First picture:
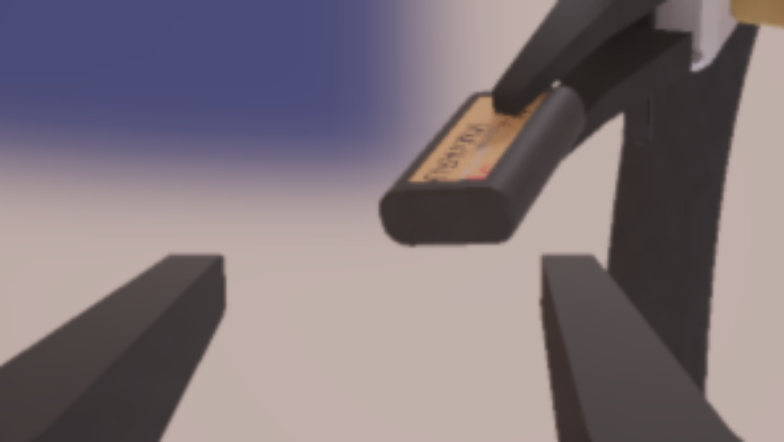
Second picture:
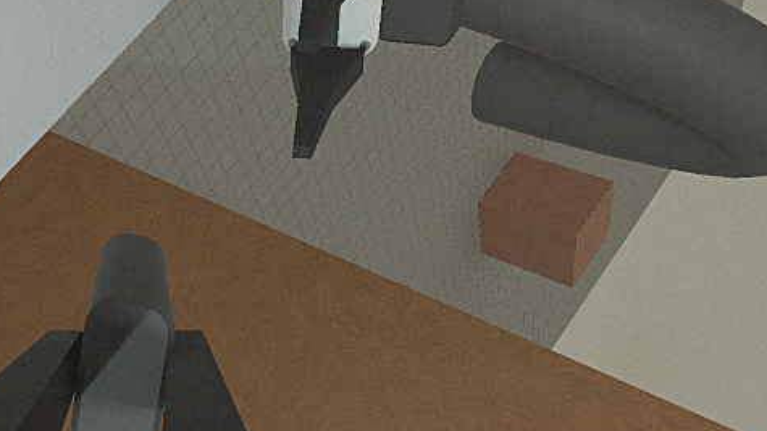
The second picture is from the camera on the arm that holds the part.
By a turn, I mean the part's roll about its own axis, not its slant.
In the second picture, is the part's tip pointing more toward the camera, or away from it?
Away
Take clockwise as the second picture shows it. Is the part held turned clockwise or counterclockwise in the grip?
Clockwise
